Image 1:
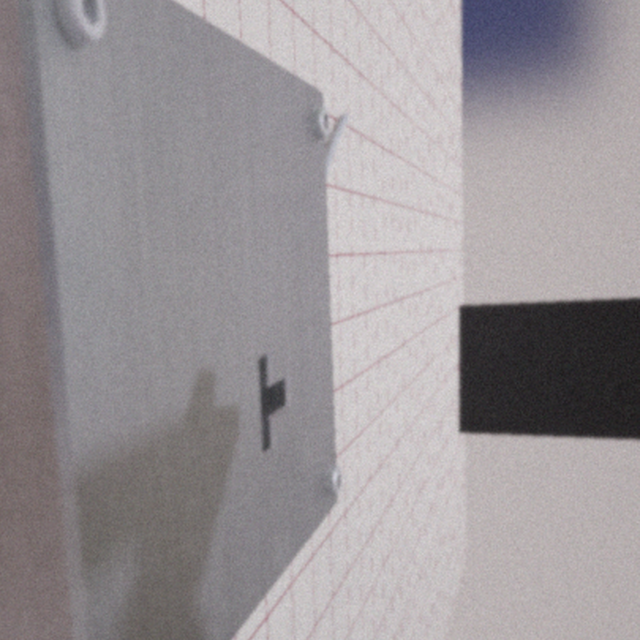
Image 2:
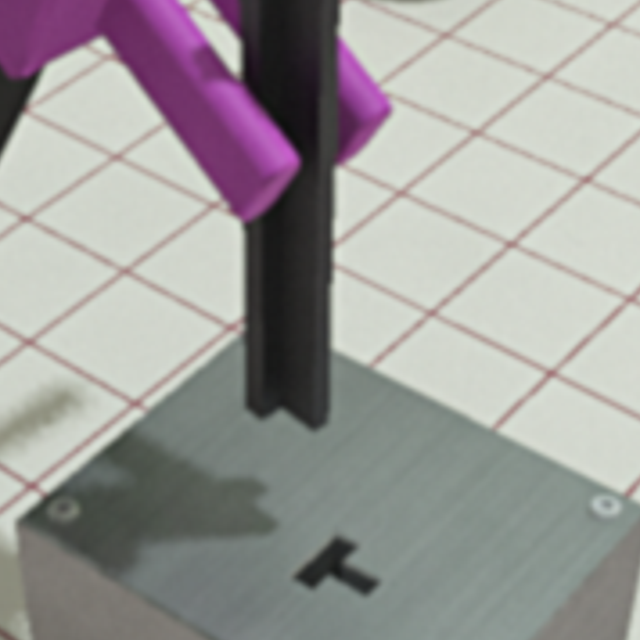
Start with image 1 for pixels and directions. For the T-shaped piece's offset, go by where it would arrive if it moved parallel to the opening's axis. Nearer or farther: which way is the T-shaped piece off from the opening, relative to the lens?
Nearer
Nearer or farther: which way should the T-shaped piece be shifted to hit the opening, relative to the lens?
Farther
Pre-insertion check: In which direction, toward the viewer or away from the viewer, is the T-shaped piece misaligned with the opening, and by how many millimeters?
Toward the viewer, 14.0 mm
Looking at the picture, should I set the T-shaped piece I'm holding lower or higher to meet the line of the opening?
lower
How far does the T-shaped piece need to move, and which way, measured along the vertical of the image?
3.2 mm toward the bottom
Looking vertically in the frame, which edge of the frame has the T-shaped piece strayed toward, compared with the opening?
The top edge
